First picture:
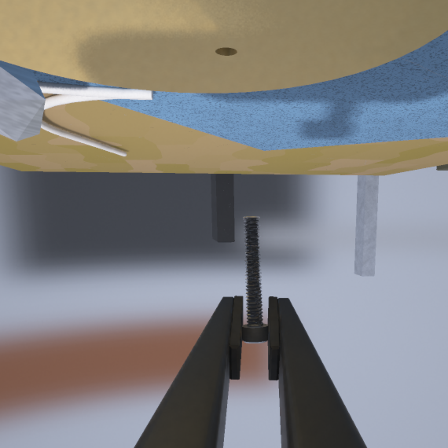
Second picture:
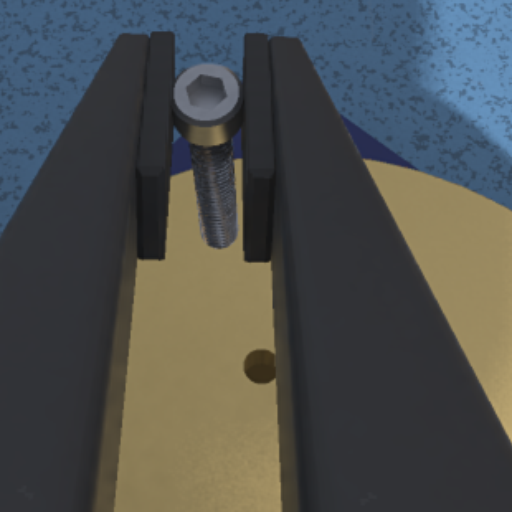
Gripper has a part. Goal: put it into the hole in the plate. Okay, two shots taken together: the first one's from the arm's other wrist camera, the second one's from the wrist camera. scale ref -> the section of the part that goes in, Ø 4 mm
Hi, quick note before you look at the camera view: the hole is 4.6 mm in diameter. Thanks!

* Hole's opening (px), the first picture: (226, 51)
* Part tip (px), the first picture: (251, 216)
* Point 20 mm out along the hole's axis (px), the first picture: (228, 150)
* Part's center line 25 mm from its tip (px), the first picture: (255, 325)
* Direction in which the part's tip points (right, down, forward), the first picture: [-0.03, -0.99, -0.10]
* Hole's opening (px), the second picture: (261, 366)
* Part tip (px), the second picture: (219, 232)
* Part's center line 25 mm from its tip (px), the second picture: (208, 114)
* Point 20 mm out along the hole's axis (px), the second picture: (264, 297)
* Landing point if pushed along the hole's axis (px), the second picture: (222, 362)
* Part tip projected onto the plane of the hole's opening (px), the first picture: (249, 52)
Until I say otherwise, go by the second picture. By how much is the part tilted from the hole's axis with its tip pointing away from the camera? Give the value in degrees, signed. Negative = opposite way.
5
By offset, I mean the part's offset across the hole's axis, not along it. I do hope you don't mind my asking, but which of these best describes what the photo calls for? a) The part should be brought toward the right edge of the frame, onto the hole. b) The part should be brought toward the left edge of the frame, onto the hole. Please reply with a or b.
a
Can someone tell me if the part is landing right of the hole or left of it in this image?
It's landing left of it.
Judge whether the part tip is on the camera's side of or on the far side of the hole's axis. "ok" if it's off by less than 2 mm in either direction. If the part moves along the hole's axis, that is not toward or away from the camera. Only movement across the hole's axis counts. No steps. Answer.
ok
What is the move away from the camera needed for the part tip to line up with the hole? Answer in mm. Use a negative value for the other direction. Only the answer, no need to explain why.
0
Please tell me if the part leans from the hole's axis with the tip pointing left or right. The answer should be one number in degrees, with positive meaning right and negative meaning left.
1
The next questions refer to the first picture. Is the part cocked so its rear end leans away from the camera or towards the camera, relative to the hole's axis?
Towards
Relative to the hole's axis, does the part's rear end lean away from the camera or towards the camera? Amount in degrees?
Towards, 5 degrees
